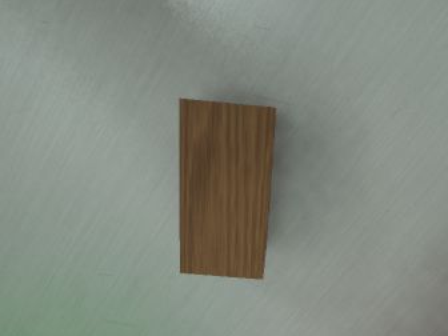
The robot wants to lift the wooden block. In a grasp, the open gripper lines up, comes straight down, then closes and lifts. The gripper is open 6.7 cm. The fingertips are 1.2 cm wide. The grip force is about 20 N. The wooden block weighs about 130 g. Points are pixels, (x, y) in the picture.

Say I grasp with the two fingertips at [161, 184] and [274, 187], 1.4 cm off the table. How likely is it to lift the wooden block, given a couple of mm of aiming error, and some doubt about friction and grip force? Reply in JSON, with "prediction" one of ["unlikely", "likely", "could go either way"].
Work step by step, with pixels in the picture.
Way in: clear.
The fingers overlap it by 4.1 cm from their tips.
Width at the pads: 4.5 cm
Once gripped, the pads press on it head-on.
Weight: about 130 g
Center of mass: [230, 187], 0.2 cm horizontally from the middle of where it's gripped
The pads can hold that.
Answer: {"prediction": "likely"}
